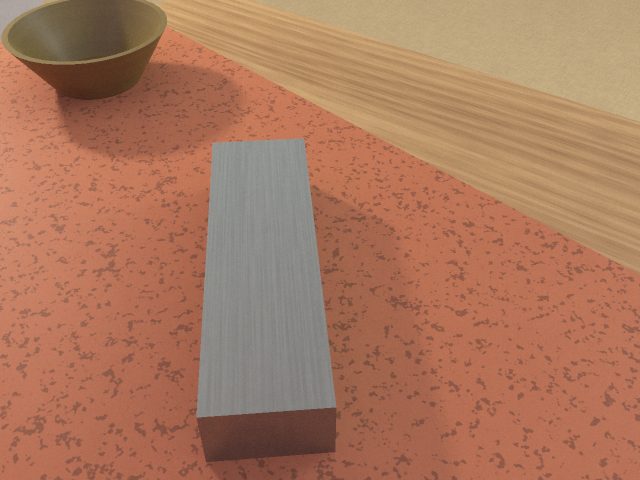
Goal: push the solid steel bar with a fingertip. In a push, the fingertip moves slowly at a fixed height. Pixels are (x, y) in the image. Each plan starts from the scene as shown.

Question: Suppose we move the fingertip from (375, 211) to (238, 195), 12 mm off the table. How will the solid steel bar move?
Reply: It slides, and turns counterclockwise by about 30° (seen from above).

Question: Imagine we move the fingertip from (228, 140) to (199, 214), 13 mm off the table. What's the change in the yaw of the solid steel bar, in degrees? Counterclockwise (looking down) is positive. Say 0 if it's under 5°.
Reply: 17

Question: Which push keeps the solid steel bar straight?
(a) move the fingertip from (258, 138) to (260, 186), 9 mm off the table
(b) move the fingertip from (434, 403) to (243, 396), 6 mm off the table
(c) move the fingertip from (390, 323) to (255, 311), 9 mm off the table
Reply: (a)

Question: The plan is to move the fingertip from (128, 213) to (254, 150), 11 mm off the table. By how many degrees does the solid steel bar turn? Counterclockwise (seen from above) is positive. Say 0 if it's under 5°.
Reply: -12

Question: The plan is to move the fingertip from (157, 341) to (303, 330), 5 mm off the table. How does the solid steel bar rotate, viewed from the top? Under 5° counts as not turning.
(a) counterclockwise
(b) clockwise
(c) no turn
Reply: a

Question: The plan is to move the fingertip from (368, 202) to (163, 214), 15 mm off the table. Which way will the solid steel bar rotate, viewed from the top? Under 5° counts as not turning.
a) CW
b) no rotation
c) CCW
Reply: c

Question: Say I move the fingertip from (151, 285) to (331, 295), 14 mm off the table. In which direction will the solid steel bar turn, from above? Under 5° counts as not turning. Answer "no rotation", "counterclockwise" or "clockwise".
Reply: counterclockwise

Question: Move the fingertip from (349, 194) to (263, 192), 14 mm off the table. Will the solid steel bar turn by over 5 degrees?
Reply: Yes
